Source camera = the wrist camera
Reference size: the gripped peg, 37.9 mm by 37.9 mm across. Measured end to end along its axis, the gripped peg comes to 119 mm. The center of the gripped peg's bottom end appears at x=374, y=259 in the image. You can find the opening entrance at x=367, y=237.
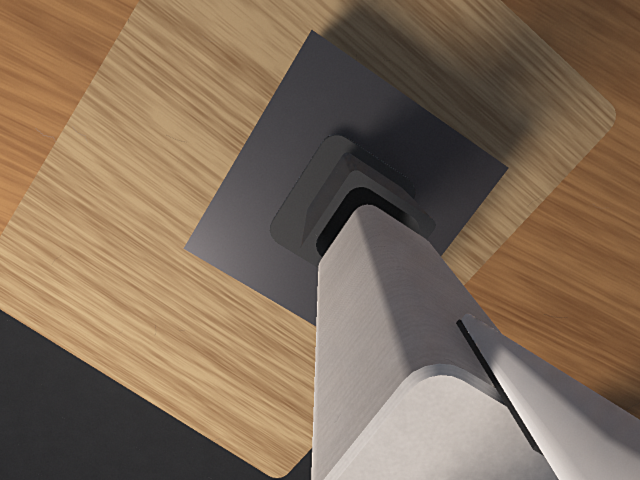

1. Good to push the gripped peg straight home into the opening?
Yes. It's lined up and straight, so push it straight in.
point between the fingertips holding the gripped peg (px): x=422, y=403
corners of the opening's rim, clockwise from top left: x=356, y=180, x=426, y=226, x=377, y=291, x=309, y=249
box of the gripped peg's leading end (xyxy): [316, 201, 434, 312]
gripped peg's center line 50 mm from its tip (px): x=392, y=311
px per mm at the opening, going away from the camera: 2.0
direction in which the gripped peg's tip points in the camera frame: [0.01, -0.28, 0.96]
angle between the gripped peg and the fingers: 0°
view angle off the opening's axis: 17°
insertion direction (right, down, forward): [0.01, -0.28, 0.96]
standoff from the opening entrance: 3.2 cm
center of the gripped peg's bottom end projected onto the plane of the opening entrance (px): x=367, y=238
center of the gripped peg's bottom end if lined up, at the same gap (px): x=374, y=259
